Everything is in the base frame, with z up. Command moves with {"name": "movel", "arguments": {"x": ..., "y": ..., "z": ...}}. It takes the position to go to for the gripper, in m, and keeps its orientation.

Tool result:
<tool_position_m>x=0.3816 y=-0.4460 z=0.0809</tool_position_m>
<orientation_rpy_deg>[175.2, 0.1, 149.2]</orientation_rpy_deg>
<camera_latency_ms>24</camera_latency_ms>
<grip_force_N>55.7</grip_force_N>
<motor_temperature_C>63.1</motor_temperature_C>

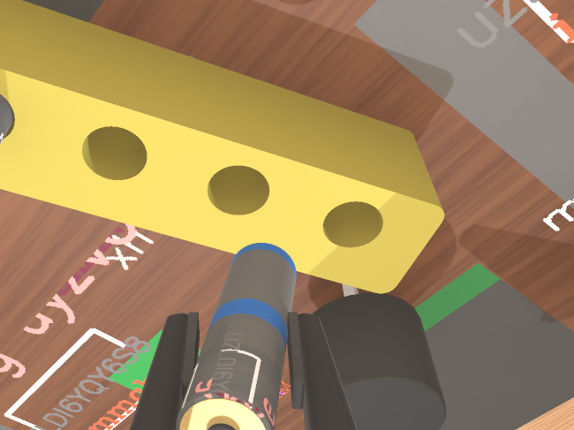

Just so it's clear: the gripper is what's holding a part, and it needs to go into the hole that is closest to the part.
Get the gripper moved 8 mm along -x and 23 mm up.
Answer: {"name": "movel", "arguments": {"x": 0.3736, "y": -0.4460, "z": 0.1039}}
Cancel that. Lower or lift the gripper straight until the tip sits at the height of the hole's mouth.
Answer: {"name": "movel", "arguments": {"x": 0.3816, "y": -0.4460, "z": 0.0498}}
